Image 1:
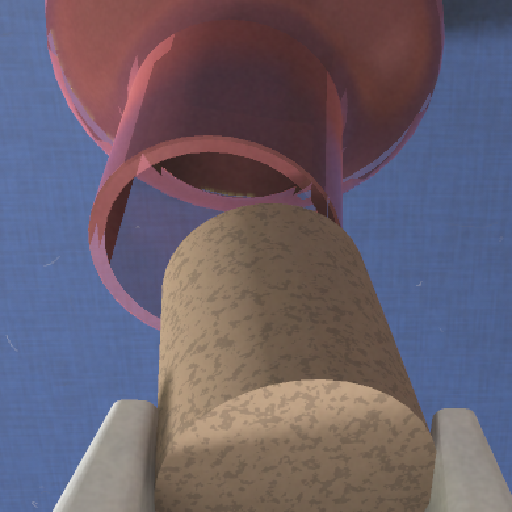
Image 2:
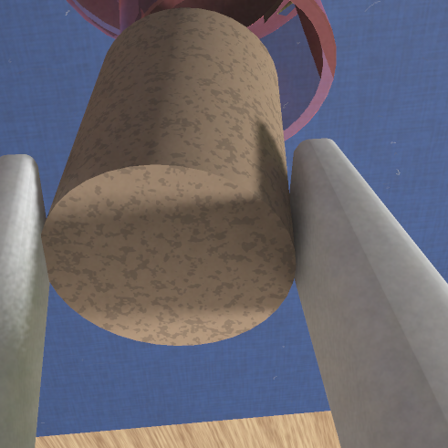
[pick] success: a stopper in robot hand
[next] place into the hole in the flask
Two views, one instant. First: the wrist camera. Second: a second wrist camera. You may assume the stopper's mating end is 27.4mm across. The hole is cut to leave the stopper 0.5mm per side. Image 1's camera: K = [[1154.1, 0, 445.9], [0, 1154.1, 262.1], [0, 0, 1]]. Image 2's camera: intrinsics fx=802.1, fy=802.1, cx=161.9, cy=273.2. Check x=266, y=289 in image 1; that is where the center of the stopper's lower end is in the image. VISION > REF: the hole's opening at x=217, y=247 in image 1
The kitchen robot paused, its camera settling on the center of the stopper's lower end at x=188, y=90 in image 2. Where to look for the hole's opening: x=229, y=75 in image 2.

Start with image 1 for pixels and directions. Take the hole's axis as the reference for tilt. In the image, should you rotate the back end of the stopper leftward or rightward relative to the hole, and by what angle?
Leftward, 8°
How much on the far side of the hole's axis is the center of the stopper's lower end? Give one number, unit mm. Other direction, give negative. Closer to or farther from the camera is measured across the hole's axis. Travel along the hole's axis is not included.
1
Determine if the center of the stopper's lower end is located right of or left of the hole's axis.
right
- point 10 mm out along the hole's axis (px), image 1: x=210, y=293
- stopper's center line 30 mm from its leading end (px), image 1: x=294, y=453
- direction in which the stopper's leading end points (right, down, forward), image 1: [-0.22, -0.56, 0.80]
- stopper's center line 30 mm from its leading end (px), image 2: x=170, y=234
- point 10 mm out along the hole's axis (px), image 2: x=236, y=113
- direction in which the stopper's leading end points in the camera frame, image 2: [0.09, -0.72, 0.69]
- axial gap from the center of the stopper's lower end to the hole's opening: 6 mm
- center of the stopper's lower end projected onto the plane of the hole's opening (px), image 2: x=185, y=67
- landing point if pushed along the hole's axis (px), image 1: x=268, y=261
